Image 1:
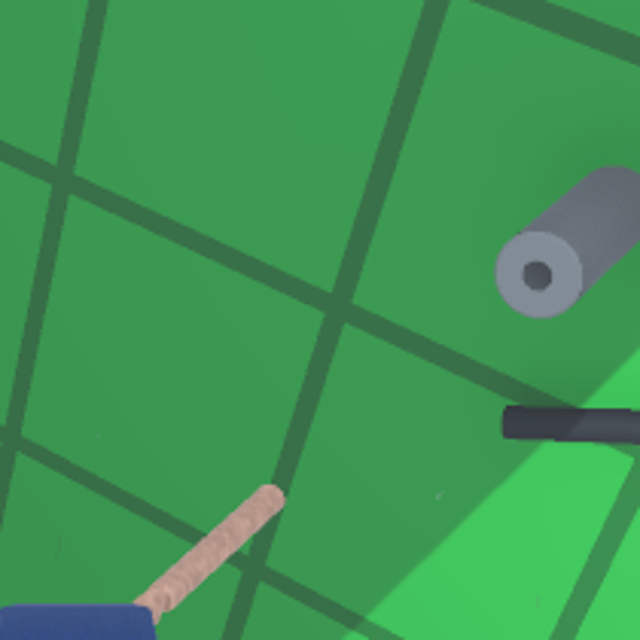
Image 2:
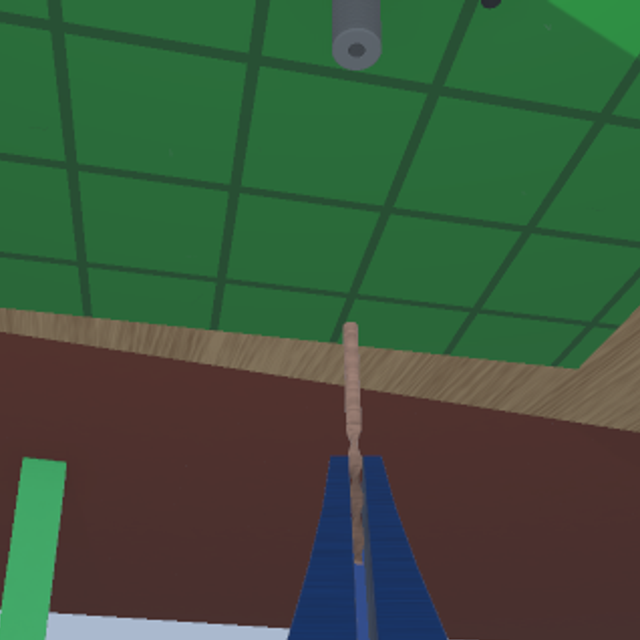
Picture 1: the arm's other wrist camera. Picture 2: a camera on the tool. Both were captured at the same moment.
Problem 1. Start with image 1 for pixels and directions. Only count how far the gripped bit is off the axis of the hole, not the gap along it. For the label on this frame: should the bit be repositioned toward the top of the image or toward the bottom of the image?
Bottom
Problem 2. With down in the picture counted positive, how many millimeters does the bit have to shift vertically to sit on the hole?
2.4 mm
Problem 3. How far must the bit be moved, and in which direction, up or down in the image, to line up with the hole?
2.4 mm down
